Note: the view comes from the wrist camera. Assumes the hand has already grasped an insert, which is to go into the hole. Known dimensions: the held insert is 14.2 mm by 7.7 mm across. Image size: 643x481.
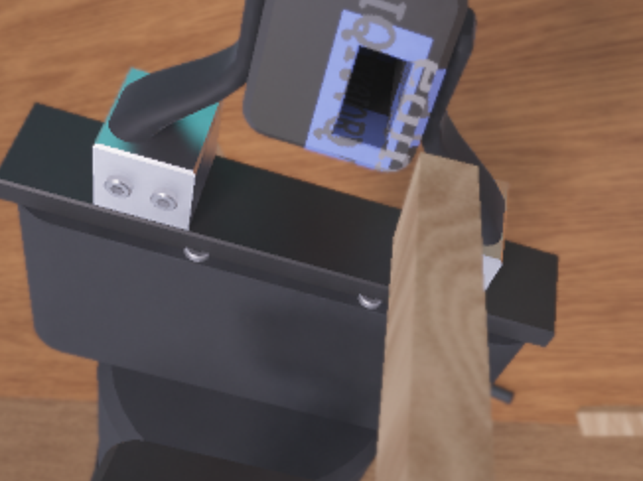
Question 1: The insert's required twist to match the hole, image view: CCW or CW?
CW

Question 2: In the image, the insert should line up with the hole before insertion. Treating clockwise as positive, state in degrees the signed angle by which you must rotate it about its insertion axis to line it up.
+2.9°

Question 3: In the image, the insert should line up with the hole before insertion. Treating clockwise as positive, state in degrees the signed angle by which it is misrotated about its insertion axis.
-2.9°

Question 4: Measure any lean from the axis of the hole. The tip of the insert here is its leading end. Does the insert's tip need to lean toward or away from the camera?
It needs to lean away from the camera.

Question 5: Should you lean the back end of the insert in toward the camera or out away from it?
toward

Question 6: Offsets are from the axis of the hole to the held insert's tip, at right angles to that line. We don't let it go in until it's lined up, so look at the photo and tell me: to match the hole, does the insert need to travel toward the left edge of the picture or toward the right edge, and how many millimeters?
Toward the left edge, 10.0 mm

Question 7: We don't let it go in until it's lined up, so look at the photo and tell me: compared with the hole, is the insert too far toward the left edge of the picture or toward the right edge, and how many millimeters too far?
Toward the right edge, 10.0 mm

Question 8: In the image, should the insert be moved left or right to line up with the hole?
Left

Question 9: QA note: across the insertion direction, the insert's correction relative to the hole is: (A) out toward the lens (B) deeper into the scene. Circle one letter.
A
